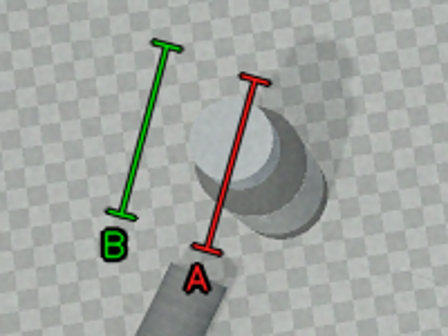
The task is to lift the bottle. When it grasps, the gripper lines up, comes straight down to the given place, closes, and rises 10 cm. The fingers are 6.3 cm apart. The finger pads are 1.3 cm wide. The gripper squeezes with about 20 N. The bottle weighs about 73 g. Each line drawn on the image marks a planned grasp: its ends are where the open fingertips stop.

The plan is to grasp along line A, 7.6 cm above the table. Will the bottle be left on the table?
No
